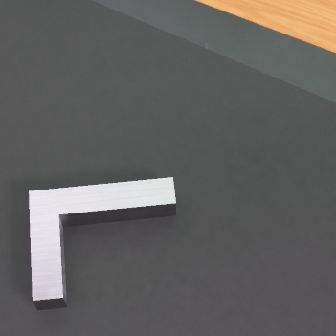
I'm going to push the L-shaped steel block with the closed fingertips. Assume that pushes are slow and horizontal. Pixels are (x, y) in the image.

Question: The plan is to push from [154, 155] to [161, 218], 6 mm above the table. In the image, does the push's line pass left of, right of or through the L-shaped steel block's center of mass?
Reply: Right of it

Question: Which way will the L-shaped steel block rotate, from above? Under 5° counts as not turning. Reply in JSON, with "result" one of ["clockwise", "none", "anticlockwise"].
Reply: {"result": "clockwise"}
